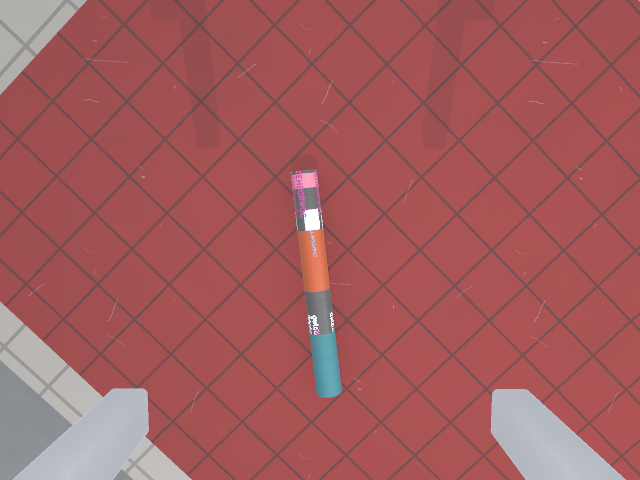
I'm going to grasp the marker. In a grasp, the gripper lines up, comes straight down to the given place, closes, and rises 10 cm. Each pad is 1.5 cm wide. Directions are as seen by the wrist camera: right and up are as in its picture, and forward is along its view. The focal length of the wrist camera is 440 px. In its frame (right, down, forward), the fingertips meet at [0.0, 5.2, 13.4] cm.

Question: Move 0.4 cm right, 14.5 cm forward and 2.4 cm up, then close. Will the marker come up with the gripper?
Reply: Yes
